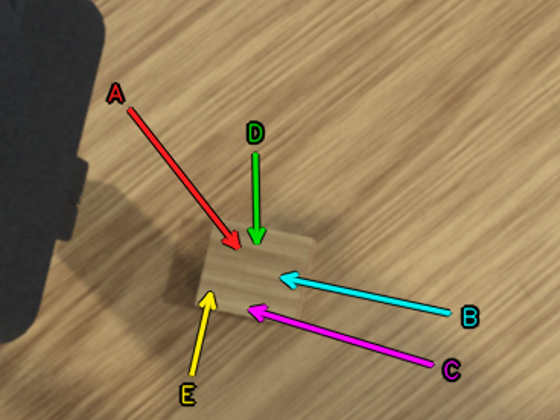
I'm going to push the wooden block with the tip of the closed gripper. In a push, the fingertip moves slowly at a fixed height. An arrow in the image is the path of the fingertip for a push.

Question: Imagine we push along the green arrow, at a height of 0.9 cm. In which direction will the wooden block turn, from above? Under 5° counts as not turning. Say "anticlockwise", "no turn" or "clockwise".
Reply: no turn
